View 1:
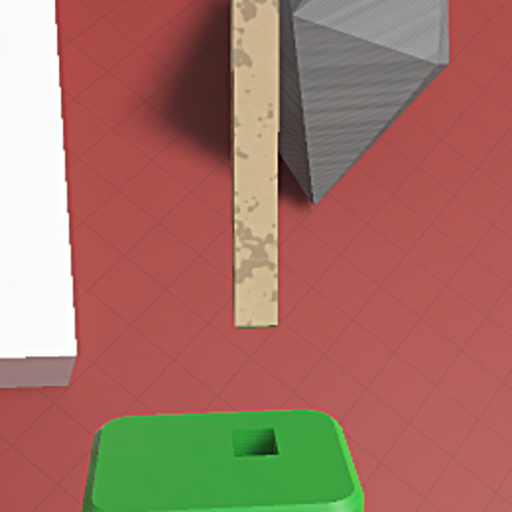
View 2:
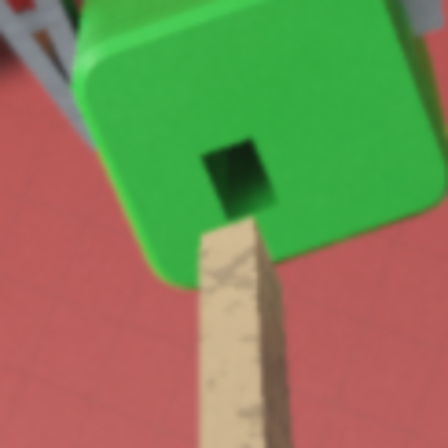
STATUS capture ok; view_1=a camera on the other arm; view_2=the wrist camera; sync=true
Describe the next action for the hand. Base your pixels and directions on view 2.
It's lined up and straight, so slide it straight in.
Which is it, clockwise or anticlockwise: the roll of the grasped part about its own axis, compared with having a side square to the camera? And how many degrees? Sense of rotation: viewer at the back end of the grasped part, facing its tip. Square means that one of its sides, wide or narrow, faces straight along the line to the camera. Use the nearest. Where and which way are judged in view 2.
Anticlockwise, 19°
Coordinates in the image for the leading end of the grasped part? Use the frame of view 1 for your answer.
(254, 319)
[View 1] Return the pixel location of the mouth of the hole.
(254, 442)
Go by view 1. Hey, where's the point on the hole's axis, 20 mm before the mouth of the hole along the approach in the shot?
(254, 301)
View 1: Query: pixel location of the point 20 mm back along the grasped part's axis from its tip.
(254, 171)
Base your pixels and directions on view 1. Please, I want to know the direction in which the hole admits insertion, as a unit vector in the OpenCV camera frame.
[-0.01, 0.97, 0.24]
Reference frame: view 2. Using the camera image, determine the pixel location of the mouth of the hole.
(240, 180)
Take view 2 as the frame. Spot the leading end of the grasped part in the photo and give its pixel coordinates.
(241, 258)
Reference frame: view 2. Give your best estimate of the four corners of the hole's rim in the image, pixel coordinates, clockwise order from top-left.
(199, 155), (252, 136), (280, 204), (228, 222)
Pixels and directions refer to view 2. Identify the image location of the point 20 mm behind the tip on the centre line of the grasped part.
(245, 364)
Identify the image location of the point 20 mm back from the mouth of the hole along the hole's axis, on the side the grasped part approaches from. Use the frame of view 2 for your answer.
(242, 270)
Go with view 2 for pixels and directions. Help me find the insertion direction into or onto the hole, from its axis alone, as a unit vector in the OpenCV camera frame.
[-0.09, -0.39, 0.92]
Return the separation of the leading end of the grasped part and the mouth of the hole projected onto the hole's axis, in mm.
17.5 mm
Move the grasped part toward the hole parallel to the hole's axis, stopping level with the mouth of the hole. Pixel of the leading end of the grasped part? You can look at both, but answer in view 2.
(240, 179)
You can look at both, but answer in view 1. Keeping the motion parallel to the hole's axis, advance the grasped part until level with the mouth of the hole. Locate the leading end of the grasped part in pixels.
(254, 442)
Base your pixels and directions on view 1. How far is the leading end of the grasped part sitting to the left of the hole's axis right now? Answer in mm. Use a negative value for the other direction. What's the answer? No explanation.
0.0
